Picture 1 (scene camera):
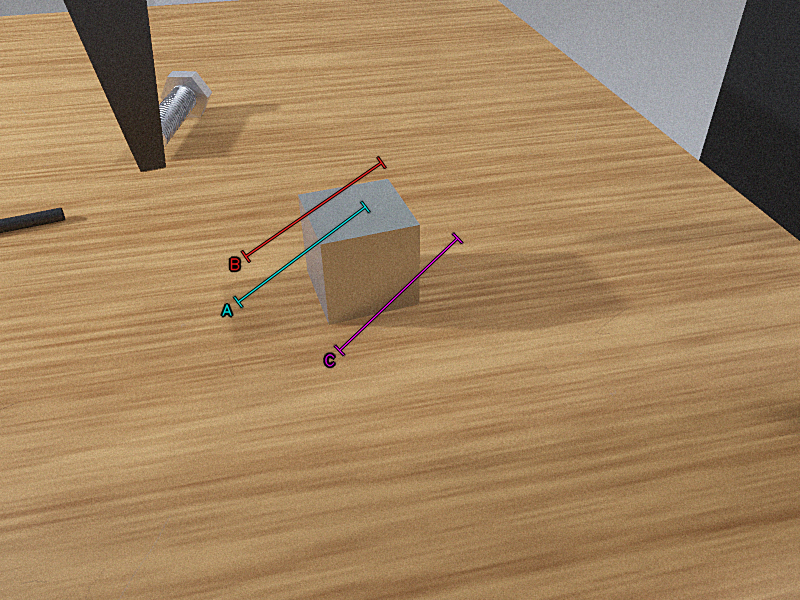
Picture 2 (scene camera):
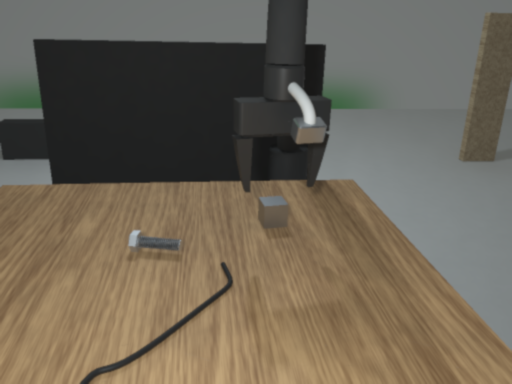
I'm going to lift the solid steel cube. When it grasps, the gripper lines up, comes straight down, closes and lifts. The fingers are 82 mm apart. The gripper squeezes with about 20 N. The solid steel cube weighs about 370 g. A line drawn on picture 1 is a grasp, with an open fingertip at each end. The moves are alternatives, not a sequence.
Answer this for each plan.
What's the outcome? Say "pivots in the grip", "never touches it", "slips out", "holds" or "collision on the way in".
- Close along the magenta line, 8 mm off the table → slips out
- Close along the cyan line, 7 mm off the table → slips out
